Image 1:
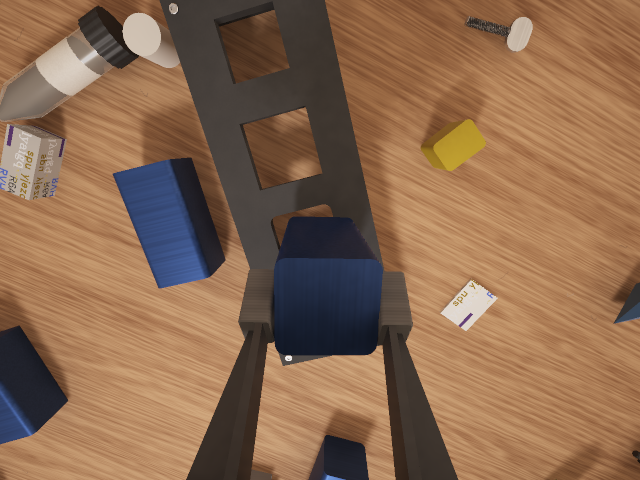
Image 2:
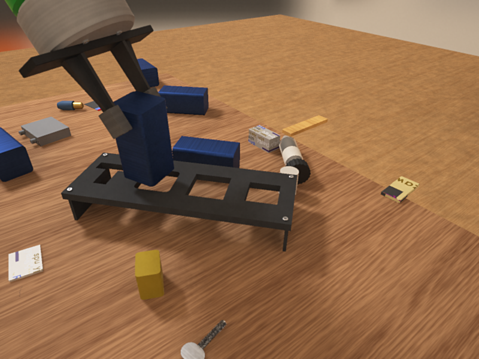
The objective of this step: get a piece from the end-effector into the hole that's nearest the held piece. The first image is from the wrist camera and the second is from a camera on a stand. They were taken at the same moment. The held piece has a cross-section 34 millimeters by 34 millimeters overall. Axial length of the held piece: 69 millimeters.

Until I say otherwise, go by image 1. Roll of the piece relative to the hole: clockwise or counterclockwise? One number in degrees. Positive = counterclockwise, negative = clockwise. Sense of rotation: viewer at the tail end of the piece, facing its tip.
-16
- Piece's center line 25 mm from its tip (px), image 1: (322, 264)
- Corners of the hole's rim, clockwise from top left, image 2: (147, 168), (180, 172), (168, 192), (132, 187)
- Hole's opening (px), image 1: (307, 239)
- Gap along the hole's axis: 13 mm
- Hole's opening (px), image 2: (157, 179)
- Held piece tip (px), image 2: (149, 172)
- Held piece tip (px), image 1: (320, 248)
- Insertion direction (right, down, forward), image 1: [0.02, -0.27, 0.96]
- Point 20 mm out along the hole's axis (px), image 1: (304, 250)
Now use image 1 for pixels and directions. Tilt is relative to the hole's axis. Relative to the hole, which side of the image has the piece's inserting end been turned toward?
Left
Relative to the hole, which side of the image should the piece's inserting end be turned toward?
Right
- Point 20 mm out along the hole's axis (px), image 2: (154, 161)
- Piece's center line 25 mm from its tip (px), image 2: (145, 148)
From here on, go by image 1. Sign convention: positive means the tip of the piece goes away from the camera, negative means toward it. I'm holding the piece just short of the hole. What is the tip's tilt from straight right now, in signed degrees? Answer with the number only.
2
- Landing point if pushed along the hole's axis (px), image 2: (151, 183)
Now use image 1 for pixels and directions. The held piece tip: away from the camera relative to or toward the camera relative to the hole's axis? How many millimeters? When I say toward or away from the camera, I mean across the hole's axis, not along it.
0 mm
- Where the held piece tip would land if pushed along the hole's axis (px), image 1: (320, 242)
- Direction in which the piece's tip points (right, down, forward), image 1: [-0.04, -0.25, 0.97]
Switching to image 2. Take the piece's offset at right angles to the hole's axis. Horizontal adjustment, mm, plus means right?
6 mm
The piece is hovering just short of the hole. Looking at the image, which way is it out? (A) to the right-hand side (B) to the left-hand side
B
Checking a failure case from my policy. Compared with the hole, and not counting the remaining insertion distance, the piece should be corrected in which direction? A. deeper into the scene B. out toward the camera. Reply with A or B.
A
